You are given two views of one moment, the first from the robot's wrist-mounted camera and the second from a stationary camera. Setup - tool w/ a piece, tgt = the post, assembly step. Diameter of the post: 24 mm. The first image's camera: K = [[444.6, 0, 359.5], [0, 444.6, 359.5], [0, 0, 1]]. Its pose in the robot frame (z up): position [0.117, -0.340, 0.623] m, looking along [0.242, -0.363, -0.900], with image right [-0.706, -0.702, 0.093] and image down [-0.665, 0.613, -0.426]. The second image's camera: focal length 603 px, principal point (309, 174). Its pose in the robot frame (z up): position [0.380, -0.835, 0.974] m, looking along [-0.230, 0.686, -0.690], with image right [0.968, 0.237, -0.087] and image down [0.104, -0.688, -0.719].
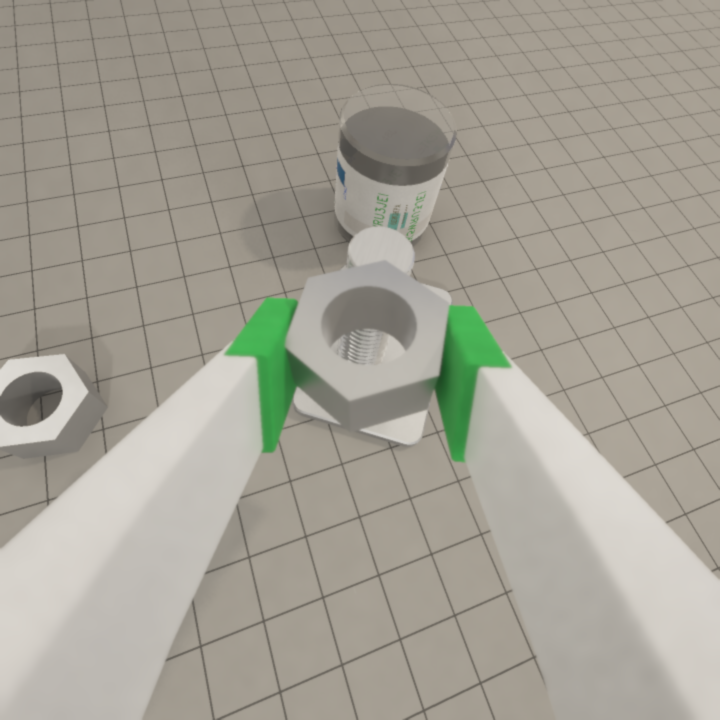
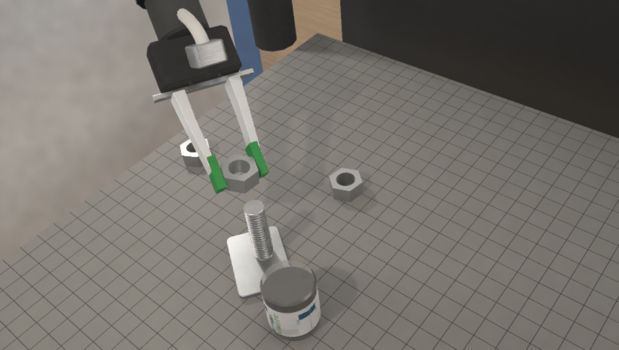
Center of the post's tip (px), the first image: (381, 251)
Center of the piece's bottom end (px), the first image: (367, 363)
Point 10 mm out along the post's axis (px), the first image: (386, 231)
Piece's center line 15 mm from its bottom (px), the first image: (368, 335)
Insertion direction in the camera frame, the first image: [-0.09, 0.43, 0.90]
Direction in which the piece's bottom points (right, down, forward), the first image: [-0.01, 0.51, 0.86]
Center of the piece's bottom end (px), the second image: (240, 180)
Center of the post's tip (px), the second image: (253, 206)
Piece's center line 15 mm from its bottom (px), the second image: (239, 170)
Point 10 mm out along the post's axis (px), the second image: (252, 200)
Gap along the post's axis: 3 mm
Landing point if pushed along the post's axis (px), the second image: (240, 181)
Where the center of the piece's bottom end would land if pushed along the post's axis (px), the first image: (366, 367)
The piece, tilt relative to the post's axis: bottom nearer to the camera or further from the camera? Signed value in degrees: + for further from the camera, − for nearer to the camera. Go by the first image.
-4
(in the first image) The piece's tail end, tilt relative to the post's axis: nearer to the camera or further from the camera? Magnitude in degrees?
4° further
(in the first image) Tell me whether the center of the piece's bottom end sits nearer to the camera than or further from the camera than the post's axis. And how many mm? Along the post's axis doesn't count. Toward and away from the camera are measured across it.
44 mm nearer
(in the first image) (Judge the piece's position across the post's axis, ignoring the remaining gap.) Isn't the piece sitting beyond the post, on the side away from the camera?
No
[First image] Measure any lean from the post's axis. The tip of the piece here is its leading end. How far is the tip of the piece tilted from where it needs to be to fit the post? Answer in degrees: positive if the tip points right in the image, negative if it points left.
+6°
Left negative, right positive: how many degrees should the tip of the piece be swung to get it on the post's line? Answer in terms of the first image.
-6°
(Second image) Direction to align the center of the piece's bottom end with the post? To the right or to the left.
Right
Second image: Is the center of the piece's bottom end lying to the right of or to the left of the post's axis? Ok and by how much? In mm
8 mm left
